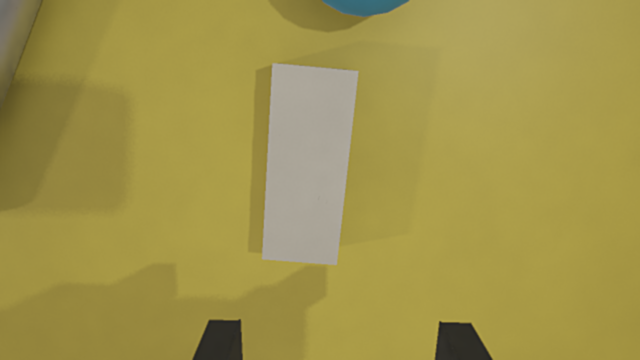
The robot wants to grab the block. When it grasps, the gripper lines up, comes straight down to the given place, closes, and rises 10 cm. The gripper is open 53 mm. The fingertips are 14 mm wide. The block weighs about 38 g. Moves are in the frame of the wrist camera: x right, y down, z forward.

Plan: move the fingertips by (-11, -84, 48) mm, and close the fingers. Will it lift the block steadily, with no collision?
Yes

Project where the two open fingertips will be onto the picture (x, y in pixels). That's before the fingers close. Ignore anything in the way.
(239, 77) and (373, 79)
